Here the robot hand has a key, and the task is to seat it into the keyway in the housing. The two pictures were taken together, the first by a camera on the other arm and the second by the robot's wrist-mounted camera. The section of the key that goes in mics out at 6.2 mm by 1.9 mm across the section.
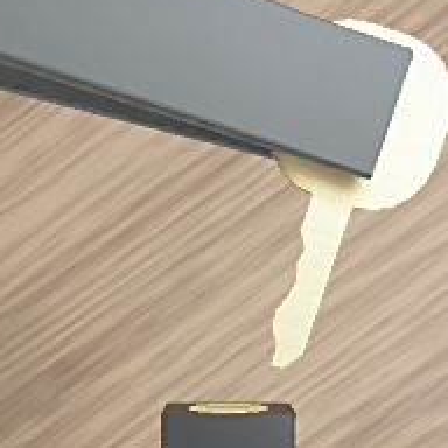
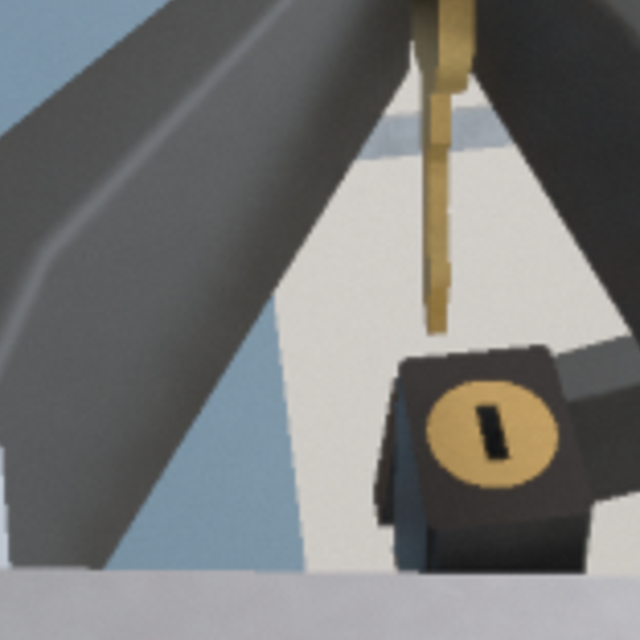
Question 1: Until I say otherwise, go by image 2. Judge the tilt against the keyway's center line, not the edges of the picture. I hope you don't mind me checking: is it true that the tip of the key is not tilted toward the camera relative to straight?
No
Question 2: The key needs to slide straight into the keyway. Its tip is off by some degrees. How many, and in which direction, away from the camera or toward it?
18 degrees, toward the camera.
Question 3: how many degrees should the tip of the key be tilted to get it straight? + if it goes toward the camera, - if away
-18°
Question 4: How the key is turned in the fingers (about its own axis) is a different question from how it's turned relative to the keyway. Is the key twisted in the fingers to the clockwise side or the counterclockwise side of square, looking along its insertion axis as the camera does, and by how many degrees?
the counterclockwise side, 8 degrees
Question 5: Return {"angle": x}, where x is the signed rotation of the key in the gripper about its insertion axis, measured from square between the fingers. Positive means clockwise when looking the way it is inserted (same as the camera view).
{"angle": -8}
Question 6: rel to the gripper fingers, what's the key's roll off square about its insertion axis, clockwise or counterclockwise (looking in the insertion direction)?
counterclockwise
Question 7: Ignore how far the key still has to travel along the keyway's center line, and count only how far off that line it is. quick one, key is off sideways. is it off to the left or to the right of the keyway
to the left
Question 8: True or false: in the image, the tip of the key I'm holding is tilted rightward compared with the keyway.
True
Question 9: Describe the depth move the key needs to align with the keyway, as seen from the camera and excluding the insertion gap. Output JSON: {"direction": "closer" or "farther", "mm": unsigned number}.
{"direction": "closer", "mm": 6.4}
